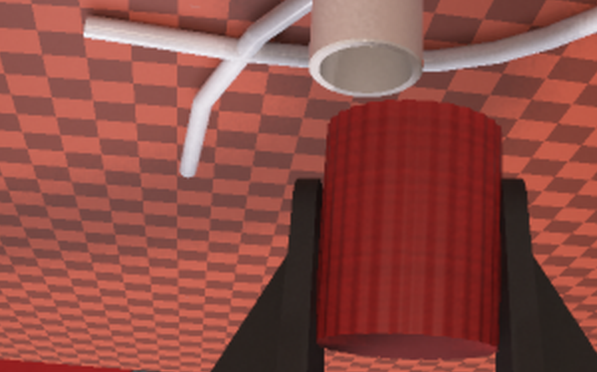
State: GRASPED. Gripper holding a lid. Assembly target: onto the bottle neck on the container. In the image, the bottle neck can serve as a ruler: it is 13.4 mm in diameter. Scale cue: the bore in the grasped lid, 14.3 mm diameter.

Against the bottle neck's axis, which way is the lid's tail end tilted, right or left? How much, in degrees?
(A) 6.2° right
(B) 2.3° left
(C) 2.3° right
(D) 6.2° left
B

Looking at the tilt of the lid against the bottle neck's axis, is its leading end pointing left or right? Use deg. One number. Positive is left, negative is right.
-2.3

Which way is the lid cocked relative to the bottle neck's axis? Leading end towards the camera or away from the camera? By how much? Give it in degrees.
towards, 6.5°

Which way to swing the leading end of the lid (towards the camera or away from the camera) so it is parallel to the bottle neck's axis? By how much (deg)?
away, 6.5°

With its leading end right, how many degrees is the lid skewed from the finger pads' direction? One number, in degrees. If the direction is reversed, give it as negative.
2.4
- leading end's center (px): (415, 132)
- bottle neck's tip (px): (366, 70)
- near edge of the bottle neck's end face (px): (365, 40)
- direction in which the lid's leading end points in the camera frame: [0.04, -0.96, 0.26]
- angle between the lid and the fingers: 6.5°
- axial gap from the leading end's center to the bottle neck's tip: 9 mm
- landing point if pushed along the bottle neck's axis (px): (414, 66)
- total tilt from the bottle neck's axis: 6.9°
